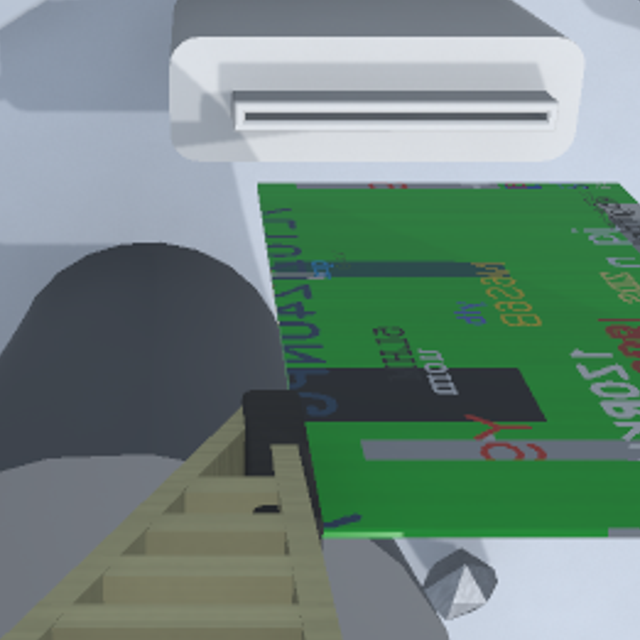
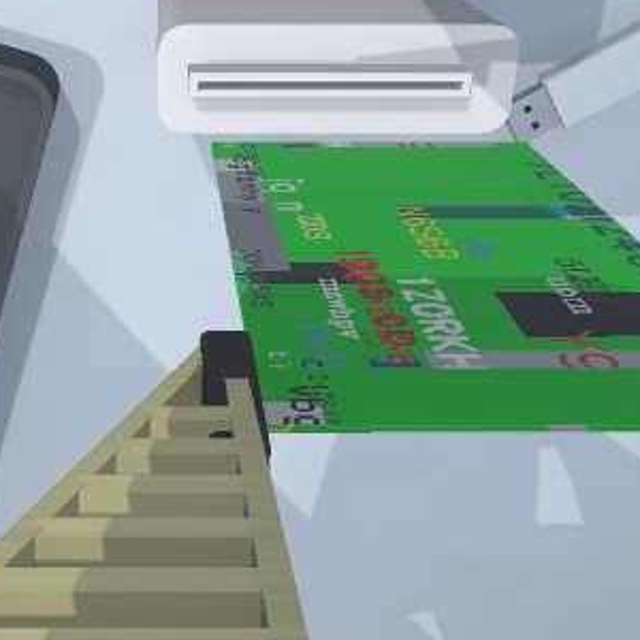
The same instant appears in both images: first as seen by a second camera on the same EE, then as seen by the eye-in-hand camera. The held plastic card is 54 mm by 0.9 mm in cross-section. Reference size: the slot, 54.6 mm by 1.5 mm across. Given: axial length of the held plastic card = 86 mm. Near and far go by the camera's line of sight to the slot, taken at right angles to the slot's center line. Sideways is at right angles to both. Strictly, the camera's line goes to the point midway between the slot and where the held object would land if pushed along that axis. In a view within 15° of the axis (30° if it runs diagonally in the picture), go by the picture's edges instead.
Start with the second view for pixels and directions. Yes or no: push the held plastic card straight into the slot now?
Yes. It's lined up and straight, so guide it straight in.
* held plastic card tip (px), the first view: x=437, y=185
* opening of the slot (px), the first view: x=396, y=117
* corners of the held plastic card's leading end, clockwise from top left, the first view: x=266, y=182, x=608, y=182, x=607, y=188, x=266, y=187
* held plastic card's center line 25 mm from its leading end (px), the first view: x=474, y=248
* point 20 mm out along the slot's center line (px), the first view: x=416, y=149
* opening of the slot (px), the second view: x=330, y=86
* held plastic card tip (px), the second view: x=368, y=144
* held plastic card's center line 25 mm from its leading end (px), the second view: x=401, y=195
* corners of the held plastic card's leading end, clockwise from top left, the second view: x=219, y=142, x=517, y=141, x=516, y=146, x=218, y=147
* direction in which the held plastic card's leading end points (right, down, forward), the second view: [0.00, -0.39, 0.92]
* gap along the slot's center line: 38.1 mm
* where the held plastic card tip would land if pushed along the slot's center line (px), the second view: x=331, y=86
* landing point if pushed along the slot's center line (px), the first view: x=395, y=117
